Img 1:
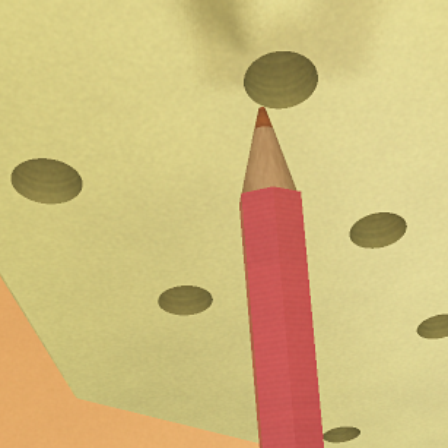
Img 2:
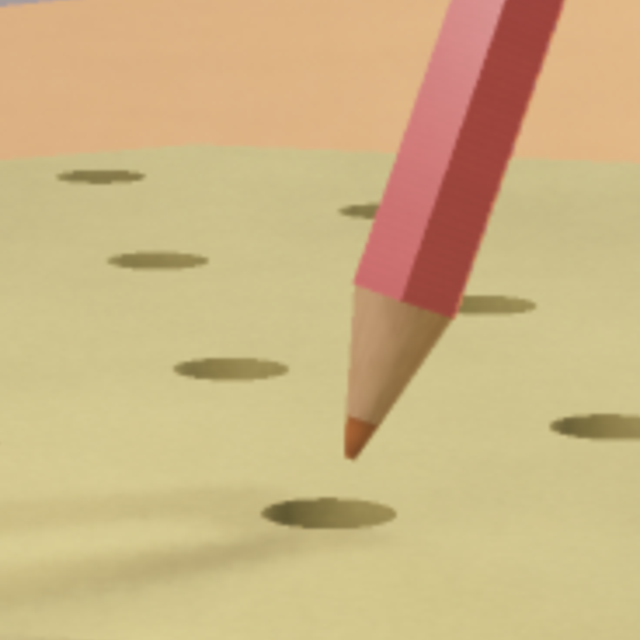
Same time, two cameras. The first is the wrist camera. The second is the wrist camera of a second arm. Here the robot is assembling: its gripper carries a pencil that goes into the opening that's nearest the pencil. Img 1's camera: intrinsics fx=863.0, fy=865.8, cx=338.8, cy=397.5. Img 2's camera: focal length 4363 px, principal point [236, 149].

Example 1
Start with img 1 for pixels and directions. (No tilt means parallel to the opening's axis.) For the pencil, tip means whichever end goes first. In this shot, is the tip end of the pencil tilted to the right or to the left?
It's tilted to the right.

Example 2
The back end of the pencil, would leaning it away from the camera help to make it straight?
No

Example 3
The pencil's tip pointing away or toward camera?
toward

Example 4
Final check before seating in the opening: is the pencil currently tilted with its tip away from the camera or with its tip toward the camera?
It is tilted with its tip 21° toward the camera.

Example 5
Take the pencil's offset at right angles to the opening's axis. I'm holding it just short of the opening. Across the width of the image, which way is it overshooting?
To the left.
